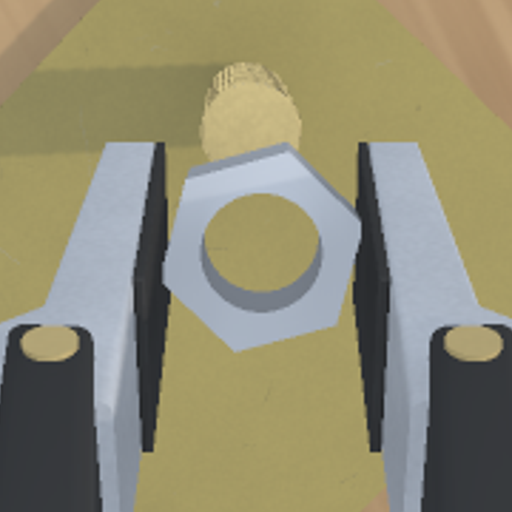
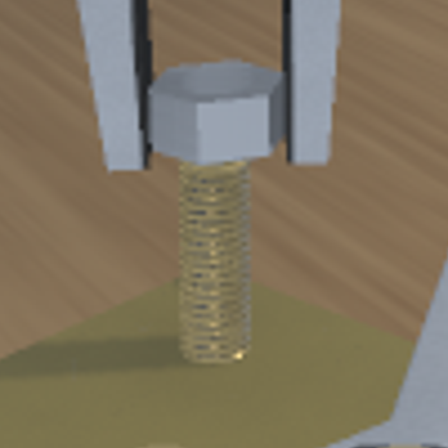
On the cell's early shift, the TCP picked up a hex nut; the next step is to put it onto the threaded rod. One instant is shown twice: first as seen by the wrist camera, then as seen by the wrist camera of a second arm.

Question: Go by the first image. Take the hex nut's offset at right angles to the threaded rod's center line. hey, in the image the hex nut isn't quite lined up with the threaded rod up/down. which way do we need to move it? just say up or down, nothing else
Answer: up
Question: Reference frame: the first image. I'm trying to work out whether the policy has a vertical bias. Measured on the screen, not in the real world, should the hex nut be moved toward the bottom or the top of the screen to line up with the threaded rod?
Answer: Top
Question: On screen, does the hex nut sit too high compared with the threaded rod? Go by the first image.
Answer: No
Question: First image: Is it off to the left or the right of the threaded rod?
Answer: right
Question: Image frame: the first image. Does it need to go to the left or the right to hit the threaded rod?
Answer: left
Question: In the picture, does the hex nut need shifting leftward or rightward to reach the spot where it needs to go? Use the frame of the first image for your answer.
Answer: It needs shifting leftward.
